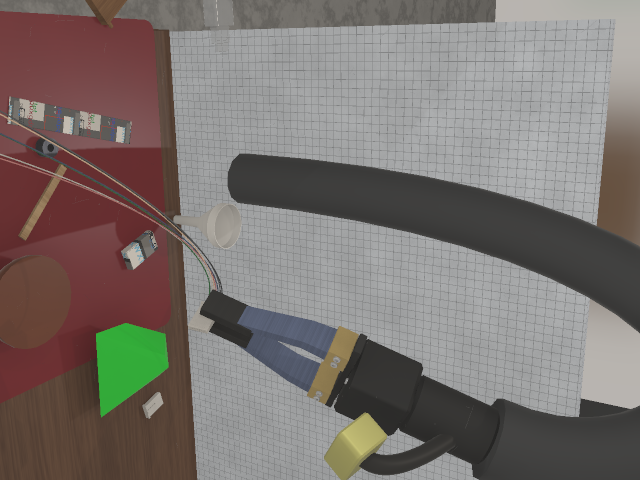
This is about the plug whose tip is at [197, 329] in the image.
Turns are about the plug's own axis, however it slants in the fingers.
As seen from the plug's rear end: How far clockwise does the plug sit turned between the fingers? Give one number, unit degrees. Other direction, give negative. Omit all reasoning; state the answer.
18.5
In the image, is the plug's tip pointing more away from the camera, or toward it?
Toward
